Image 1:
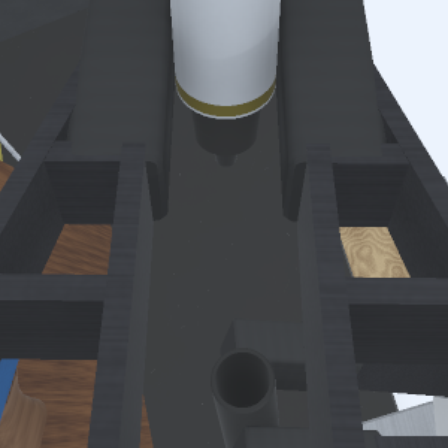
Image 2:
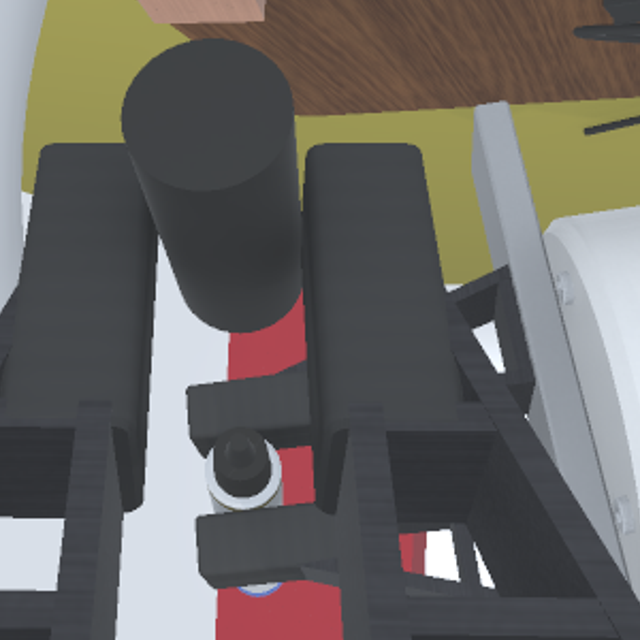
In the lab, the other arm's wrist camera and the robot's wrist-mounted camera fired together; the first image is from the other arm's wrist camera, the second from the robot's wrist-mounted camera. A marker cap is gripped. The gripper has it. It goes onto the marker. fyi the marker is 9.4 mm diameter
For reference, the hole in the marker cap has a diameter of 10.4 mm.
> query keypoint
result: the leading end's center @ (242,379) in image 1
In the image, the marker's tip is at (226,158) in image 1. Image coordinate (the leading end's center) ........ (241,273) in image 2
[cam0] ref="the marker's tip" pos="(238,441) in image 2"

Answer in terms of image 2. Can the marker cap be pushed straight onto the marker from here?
Not yet. Swing the marker cap's rear end 2.5° right and 4.5° farther from the camera, pivoting on its leading end. Shift the marker cap 0.0028 m left and 0.0029 m farther from the camera. Then slide it straight on.
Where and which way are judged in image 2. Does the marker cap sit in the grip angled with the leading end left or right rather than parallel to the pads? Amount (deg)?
5.2° right
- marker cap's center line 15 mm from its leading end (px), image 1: (247,408)
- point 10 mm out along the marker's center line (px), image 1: (226,201)
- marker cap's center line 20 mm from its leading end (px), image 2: (222,184)
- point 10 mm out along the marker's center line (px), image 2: (235,420)
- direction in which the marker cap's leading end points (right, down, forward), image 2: [0.12, 0.40, 0.91]
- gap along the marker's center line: 0.0625 m
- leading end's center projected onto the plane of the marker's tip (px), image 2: (259,458)
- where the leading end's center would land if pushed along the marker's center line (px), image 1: (247,175)
